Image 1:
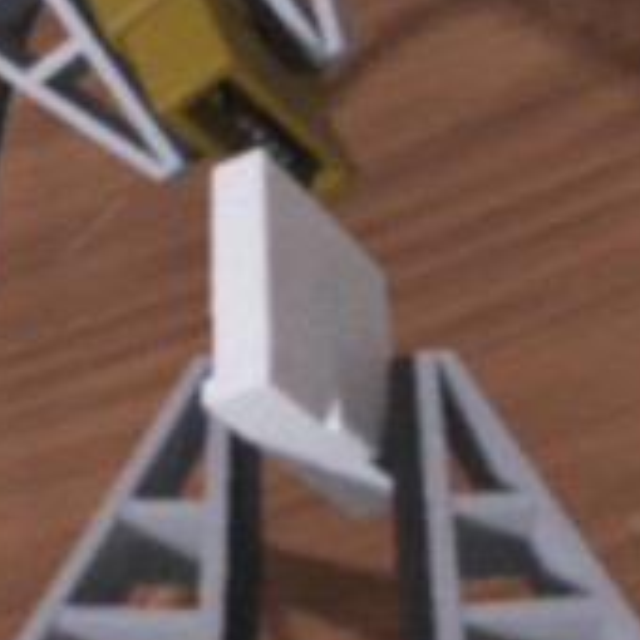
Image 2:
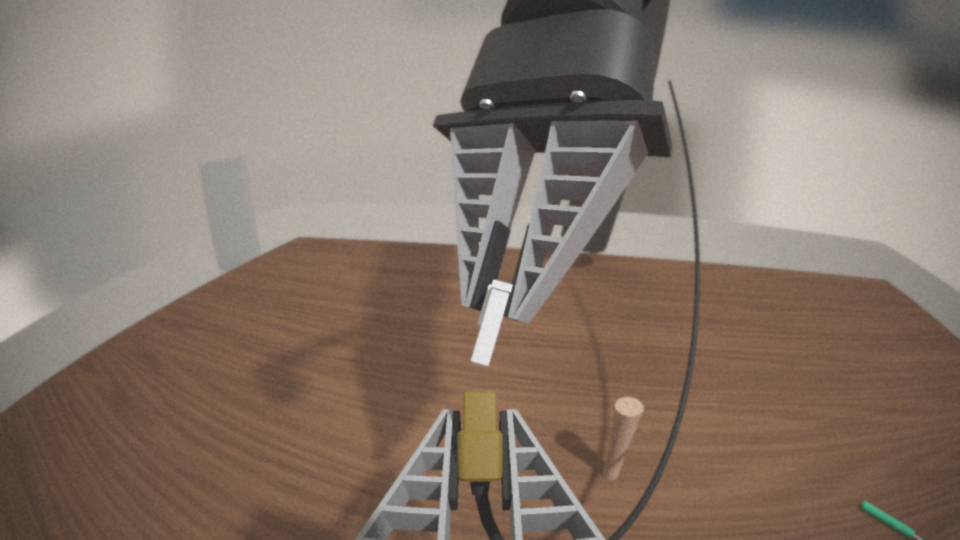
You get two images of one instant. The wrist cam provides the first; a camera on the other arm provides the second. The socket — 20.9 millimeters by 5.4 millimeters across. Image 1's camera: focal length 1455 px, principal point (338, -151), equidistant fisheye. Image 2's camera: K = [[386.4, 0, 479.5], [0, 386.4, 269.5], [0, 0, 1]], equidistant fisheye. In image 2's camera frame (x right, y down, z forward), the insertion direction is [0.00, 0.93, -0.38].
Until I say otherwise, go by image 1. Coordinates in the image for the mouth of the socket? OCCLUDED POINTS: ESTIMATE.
(265, 147)
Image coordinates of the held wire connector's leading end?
(302, 221)
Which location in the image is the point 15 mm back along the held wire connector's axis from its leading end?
(310, 365)
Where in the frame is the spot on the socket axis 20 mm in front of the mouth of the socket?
(349, 313)
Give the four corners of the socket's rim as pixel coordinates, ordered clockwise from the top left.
(178, 111), (228, 74), (343, 179), (298, 212)
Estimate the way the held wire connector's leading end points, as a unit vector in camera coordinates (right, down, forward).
[-0.06, -0.59, 0.81]
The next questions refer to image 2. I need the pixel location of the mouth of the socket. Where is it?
(479, 394)
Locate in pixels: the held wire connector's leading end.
(480, 363)
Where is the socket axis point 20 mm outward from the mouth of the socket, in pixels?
(479, 328)
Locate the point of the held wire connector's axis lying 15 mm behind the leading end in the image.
(494, 315)
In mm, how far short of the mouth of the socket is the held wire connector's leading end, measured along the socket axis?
9.3 mm
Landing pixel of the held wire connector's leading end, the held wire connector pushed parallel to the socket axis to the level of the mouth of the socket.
(480, 394)
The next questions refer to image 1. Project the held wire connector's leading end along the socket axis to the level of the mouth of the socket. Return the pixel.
(264, 148)
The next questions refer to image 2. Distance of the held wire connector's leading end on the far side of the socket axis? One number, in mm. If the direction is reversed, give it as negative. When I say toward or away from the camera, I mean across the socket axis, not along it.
0.0
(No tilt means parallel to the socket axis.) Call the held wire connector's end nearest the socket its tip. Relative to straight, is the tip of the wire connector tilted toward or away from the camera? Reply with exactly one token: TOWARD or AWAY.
AWAY
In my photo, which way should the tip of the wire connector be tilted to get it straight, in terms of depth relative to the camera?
Toward the camera
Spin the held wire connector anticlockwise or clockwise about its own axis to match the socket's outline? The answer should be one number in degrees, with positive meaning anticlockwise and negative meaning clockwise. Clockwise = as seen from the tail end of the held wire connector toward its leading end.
0
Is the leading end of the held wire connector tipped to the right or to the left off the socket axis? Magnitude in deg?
16 deg left
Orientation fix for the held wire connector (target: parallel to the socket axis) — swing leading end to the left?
No
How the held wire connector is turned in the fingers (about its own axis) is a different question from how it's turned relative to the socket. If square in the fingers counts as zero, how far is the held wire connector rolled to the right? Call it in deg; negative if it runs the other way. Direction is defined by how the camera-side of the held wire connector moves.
30
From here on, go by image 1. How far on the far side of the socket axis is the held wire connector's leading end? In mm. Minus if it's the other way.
0.0
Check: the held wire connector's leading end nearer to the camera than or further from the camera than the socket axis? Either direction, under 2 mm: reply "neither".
neither
